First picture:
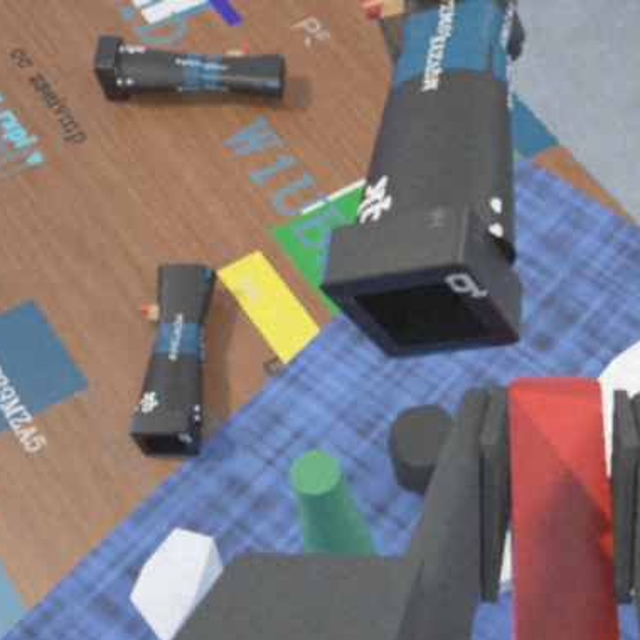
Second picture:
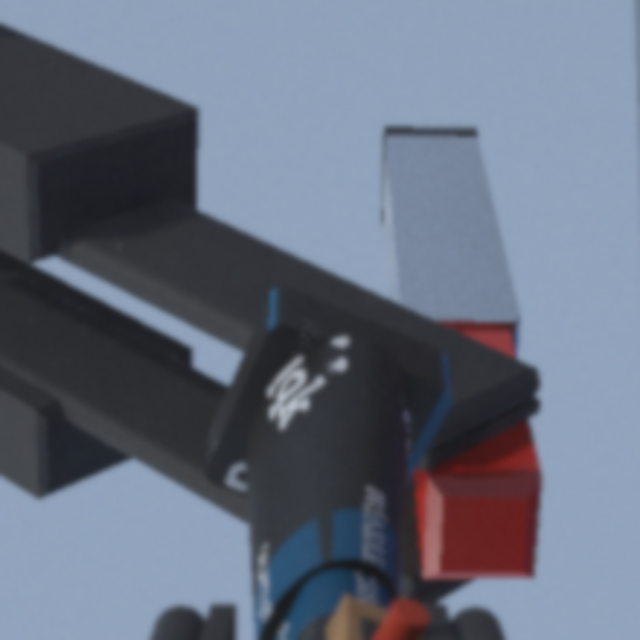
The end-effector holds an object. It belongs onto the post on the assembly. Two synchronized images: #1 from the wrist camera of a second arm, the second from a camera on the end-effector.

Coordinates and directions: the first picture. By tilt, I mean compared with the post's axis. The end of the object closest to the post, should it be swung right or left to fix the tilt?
It should be swung right.
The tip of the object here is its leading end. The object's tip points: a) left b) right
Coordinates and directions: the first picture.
a
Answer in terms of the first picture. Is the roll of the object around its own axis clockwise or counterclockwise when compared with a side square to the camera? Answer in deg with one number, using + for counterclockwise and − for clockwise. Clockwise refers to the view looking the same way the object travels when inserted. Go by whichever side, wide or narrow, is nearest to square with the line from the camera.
-30
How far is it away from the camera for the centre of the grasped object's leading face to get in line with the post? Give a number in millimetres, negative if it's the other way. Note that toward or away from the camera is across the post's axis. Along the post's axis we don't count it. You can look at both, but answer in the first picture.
19
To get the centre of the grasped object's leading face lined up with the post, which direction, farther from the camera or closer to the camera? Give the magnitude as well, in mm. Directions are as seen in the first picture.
farther, 19 mm
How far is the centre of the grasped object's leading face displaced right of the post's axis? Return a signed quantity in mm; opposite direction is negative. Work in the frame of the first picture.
-18
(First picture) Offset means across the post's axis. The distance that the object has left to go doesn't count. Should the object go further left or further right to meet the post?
right
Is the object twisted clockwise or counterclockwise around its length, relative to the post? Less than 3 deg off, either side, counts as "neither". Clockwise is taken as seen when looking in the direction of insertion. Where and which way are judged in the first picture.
clockwise
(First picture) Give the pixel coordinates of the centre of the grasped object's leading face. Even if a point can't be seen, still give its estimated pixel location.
(423, 316)
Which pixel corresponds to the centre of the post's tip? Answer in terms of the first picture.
(551, 392)
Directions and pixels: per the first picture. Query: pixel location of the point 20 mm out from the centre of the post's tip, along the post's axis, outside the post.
(546, 278)
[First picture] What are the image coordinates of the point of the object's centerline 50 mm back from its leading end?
(455, 33)
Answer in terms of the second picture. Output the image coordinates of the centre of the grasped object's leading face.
(326, 396)
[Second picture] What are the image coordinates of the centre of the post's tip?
(483, 535)
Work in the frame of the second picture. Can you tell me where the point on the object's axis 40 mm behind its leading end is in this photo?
(326, 615)
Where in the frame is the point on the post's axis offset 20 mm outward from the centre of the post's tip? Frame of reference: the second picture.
(497, 626)
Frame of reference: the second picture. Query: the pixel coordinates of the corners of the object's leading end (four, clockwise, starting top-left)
(275, 280), (452, 353), (373, 501), (205, 437)
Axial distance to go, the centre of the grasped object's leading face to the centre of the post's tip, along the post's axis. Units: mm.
2 mm
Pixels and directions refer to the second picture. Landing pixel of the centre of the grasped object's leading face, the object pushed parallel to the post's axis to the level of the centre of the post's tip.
(326, 388)
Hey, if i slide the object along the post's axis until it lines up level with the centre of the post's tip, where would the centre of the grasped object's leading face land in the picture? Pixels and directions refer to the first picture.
(423, 330)
